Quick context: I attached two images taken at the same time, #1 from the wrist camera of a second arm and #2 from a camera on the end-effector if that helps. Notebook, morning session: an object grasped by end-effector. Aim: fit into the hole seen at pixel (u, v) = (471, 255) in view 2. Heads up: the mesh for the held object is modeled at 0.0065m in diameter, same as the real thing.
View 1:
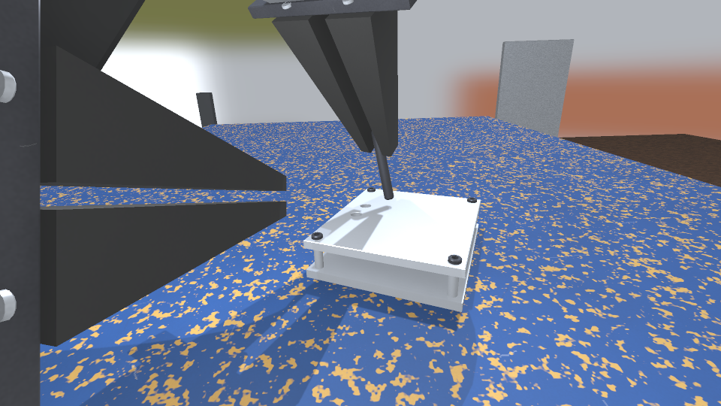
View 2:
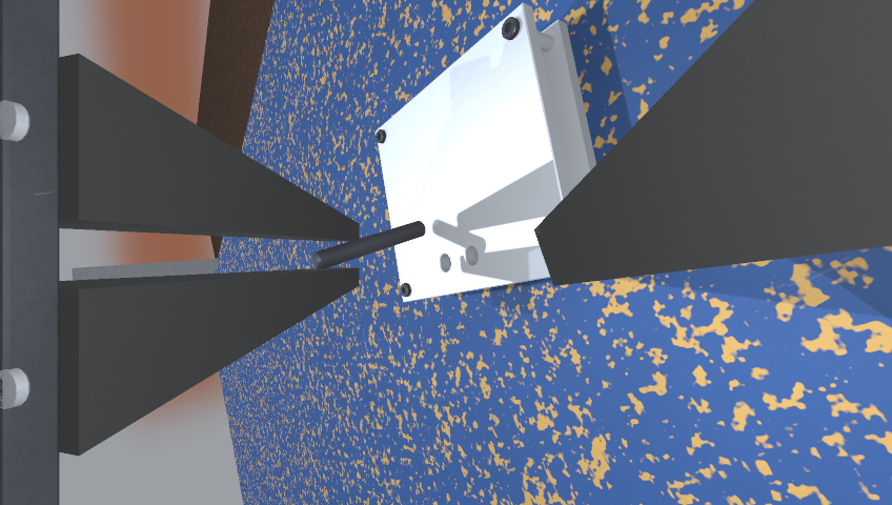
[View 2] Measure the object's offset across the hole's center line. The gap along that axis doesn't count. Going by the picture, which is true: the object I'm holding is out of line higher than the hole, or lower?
higher
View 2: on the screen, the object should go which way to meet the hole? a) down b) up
a
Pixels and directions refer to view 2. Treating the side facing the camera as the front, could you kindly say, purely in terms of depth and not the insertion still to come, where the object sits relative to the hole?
Behind it
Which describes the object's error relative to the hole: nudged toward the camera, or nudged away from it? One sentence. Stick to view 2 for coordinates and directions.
It's nudged away from the camera.
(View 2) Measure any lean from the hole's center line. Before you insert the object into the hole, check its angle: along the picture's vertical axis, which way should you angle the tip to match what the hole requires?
Down
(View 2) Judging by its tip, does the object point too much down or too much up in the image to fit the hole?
up
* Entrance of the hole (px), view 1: (356, 214)
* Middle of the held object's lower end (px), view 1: (389, 198)
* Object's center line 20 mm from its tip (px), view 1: (383, 170)
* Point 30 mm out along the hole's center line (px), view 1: (354, 168)
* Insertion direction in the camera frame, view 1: [0.03, 0.94, 0.33]
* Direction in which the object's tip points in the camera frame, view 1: [0.21, 0.96, 0.21]
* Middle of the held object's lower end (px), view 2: (422, 227)
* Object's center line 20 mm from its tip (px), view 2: (380, 240)
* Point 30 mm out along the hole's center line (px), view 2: (403, 262)
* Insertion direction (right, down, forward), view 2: [0.78, -0.07, 0.63]
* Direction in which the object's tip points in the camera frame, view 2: [0.75, -0.29, 0.60]
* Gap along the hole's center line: 5.1 mm
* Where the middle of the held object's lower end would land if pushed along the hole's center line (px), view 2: (432, 227)
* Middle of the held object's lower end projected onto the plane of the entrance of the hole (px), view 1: (389, 206)
